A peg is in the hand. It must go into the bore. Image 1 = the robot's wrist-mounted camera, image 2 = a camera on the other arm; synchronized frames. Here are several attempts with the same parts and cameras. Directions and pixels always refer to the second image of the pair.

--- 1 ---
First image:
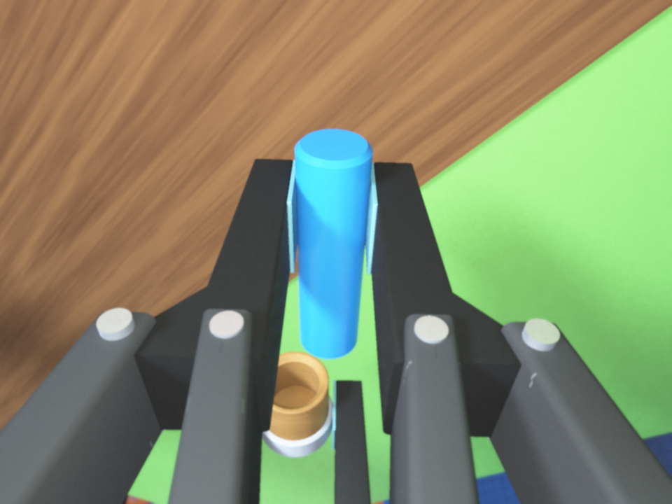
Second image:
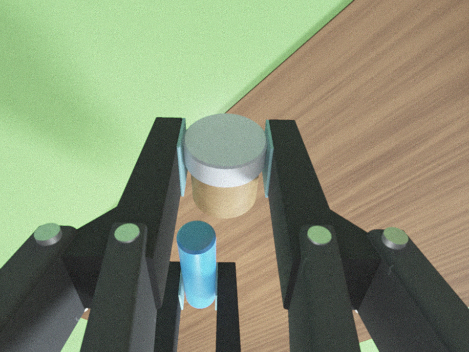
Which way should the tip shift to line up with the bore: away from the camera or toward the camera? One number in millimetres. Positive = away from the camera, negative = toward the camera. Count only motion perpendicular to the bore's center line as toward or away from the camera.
1.1
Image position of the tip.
(196, 235)
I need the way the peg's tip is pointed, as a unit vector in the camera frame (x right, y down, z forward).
[0.04, -0.65, -0.76]

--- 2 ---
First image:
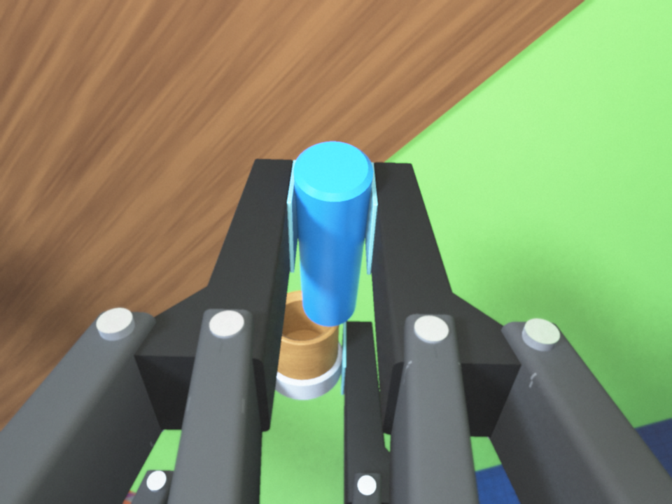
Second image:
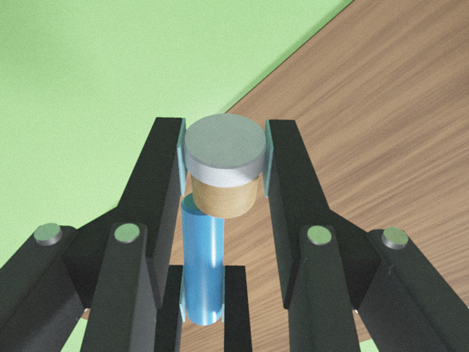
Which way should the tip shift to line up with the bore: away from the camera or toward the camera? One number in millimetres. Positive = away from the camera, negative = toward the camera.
-1.0
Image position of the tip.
(202, 200)
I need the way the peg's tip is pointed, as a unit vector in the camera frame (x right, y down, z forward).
[0.03, -0.87, -0.48]

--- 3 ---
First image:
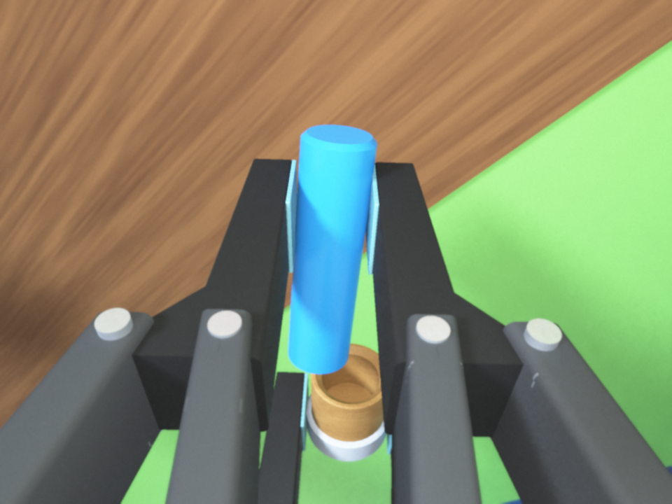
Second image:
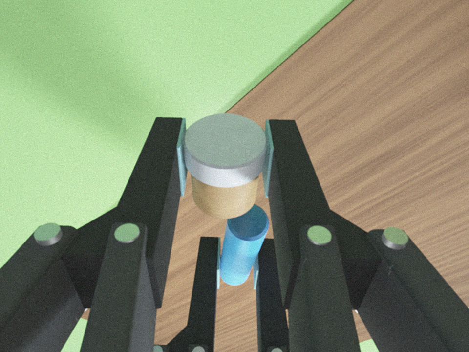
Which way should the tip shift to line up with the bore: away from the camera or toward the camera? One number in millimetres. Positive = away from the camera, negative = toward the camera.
2.7
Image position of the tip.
(248, 219)
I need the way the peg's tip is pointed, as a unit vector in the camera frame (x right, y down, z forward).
[0.09, -0.54, -0.83]

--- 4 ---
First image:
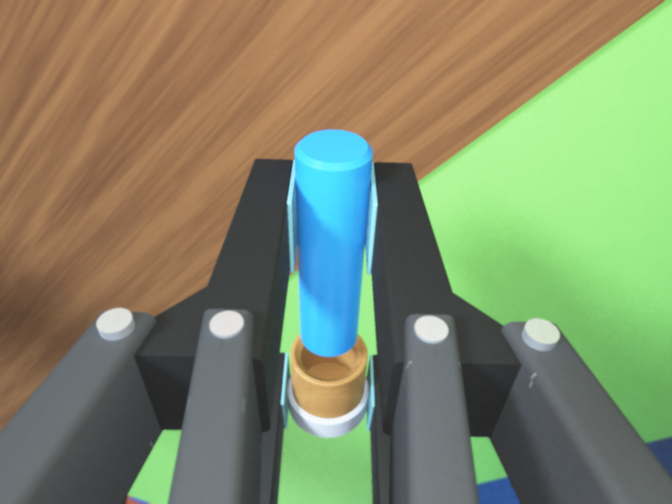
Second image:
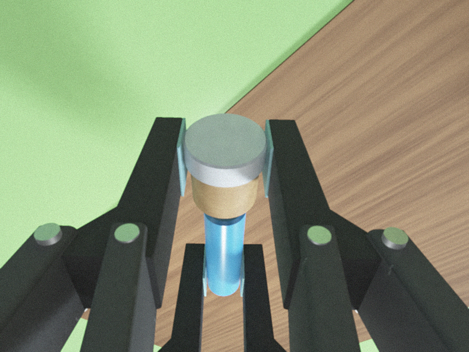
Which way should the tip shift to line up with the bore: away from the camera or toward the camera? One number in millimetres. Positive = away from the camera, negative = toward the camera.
0.1
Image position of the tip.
(224, 206)
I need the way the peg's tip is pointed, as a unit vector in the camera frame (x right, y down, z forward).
[0.03, -0.69, -0.72]

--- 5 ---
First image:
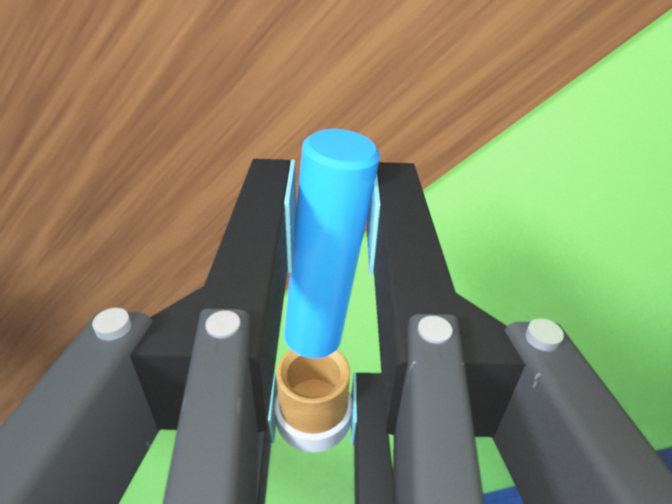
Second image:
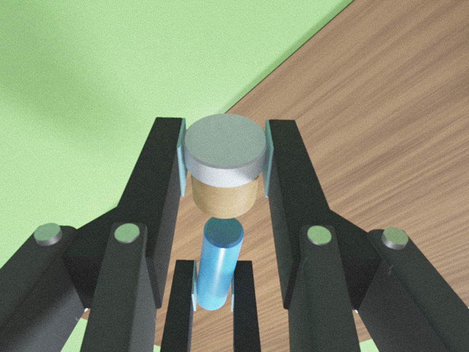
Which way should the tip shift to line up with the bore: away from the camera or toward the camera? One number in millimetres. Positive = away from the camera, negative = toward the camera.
2.7
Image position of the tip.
(224, 229)
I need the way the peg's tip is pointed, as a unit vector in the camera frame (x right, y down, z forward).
[0.14, -0.68, -0.72]

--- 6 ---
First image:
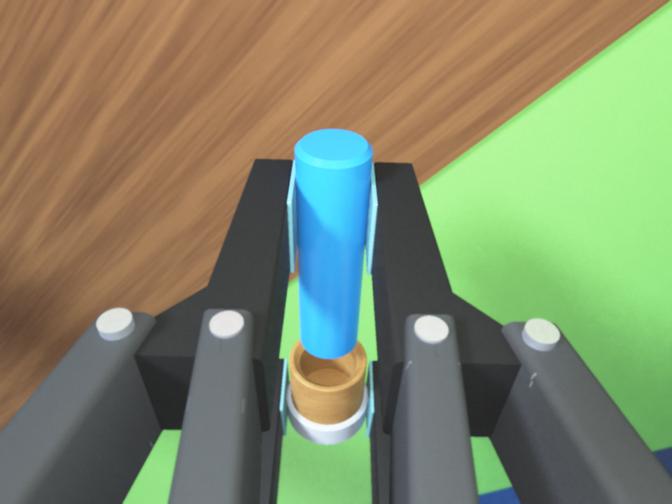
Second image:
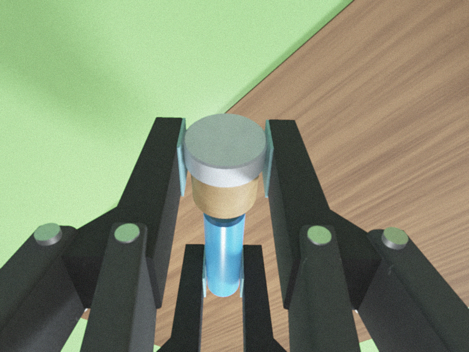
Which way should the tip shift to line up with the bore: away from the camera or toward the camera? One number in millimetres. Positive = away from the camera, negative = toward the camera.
0.0
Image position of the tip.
(224, 208)
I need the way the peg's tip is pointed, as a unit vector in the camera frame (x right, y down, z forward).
[0.03, -0.69, -0.72]
